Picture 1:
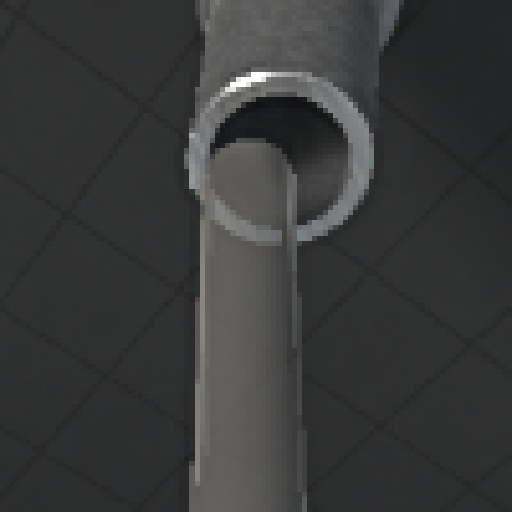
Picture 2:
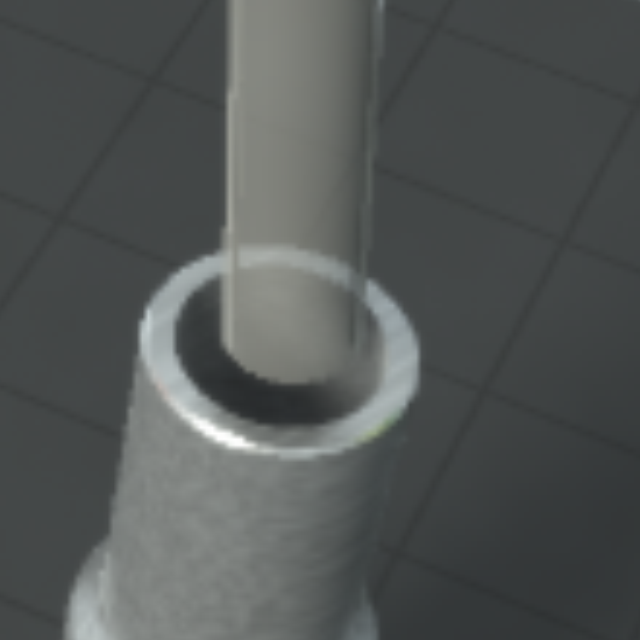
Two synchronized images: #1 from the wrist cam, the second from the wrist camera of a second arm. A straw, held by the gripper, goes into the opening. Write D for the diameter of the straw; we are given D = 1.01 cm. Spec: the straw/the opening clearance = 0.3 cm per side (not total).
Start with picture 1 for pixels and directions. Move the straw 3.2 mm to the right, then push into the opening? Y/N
No. Tilt the straw's back end 4 degrees to the left and 6 degrees further from the camera, pivoting on its tip. Then make that move, and guide it straight in.
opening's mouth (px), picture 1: (279, 164)
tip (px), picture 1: (247, 185)
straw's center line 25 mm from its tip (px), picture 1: (248, 312)
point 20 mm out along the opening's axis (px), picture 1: (266, 277)
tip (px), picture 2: (292, 333)
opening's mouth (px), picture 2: (281, 344)
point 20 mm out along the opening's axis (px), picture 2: (319, 157)
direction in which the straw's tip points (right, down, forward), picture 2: [0.04, 0.71, 0.70]
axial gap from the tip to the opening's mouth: 5.0 mm
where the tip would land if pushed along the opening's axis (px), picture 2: (283, 377)
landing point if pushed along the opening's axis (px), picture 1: (251, 158)
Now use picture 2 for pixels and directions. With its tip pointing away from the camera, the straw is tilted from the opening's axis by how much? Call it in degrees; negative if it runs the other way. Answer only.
-2
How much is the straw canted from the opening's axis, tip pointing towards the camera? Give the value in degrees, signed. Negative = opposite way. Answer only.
2
